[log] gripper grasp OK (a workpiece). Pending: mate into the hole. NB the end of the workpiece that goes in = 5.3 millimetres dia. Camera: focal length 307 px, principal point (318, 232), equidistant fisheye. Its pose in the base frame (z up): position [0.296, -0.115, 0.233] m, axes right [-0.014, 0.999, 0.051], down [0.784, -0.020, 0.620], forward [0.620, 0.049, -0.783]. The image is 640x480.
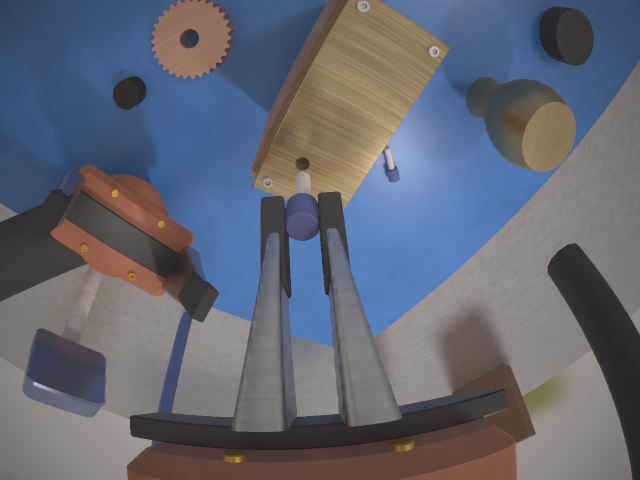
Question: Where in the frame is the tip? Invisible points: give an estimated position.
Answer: (303, 177)
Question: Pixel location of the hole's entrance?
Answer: (302, 163)
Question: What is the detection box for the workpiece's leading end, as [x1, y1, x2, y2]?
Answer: [295, 171, 310, 184]
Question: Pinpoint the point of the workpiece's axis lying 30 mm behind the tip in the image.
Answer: (302, 225)
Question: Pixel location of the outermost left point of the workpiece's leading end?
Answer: (295, 177)
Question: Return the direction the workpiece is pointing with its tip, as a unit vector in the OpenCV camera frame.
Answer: [-0.03, -0.60, 0.80]
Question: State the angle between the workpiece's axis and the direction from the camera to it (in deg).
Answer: 27 degrees
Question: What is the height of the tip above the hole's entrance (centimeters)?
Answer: 1.52 cm
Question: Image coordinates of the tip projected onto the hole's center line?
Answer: (302, 181)
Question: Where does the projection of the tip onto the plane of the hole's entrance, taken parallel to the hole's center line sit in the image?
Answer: (302, 160)
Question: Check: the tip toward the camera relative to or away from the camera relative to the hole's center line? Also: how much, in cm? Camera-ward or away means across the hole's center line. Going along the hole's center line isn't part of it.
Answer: Toward, 0.16 cm
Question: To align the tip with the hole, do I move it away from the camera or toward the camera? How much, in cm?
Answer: Away, 0.16 cm
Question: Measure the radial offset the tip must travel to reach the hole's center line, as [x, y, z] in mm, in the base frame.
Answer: [1.6, -0.1, 0.0]
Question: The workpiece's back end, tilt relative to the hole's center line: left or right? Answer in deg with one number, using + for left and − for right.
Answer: 1
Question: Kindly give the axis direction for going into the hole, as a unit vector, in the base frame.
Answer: [0.00, 0.00, -1.00]
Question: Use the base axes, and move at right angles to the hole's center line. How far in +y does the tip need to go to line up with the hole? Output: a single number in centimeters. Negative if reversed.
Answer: -0.01
